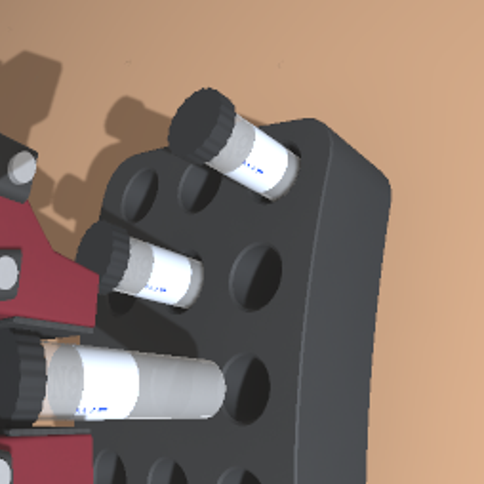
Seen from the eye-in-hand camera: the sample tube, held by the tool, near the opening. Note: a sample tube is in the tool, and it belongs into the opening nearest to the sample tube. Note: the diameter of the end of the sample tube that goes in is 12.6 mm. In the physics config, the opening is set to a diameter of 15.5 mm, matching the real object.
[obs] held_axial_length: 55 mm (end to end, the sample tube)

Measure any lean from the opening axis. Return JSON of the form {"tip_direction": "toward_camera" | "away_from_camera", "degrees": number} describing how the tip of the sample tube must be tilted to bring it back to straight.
{"tip_direction": "toward_camera", "degrees": 2}

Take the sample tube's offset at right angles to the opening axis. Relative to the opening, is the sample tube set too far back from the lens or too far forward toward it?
Too far back from the lens, 2 mm.

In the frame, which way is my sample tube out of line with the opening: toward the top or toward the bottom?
bottom

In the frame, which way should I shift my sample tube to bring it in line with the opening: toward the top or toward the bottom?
top

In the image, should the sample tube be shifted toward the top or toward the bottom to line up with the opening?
Toward the top
